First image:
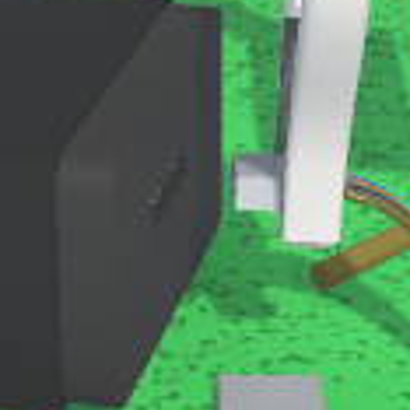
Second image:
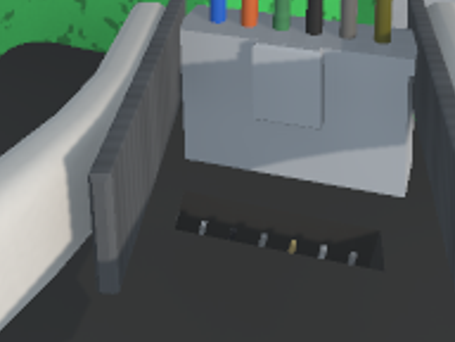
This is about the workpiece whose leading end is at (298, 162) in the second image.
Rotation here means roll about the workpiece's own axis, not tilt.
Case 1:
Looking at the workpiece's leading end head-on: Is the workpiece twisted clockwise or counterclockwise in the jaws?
Counterclockwise
